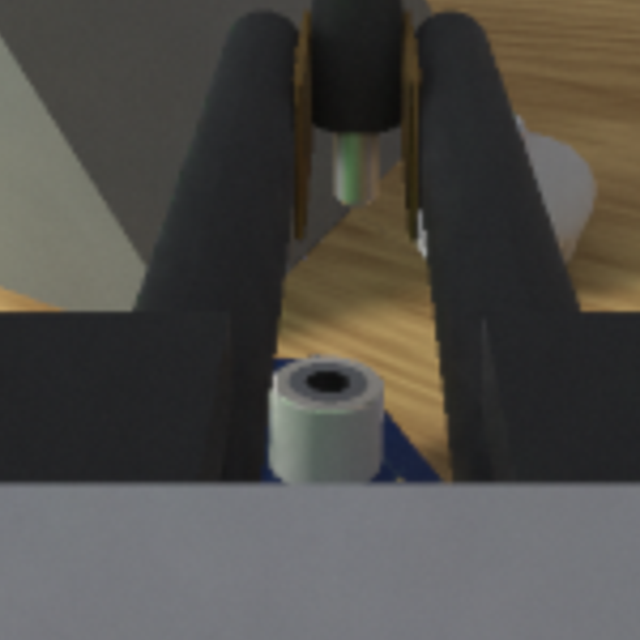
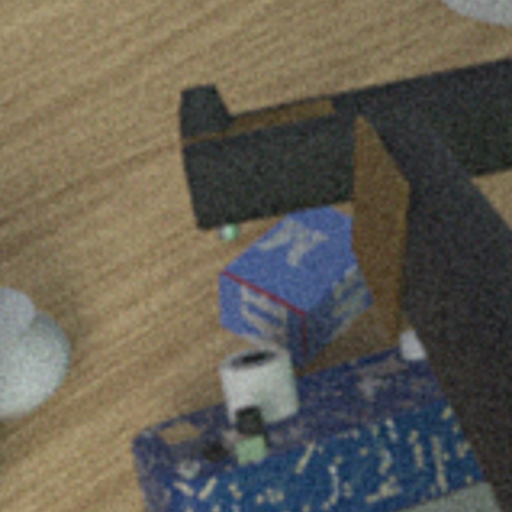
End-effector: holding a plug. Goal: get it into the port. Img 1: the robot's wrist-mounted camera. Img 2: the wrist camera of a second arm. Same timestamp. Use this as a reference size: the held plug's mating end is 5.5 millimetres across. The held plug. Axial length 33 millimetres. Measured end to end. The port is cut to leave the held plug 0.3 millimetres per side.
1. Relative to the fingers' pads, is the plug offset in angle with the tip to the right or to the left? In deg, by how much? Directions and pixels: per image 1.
0.0°
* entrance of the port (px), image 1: x=328, y=382
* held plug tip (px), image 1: x=357, y=201
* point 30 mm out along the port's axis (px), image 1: x=335, y=173
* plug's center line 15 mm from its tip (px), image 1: x=357, y=90
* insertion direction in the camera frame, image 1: [-0.04, 0.96, 0.29]
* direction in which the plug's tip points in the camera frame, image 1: [0.00, 0.96, 0.29]
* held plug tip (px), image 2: x=229, y=238
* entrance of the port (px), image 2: x=253, y=358
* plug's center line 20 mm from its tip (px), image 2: x=210, y=148
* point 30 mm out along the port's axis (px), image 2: x=225, y=225
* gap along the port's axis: 26 mm
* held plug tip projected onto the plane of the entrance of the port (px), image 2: x=254, y=354
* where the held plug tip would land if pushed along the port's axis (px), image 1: x=349, y=383
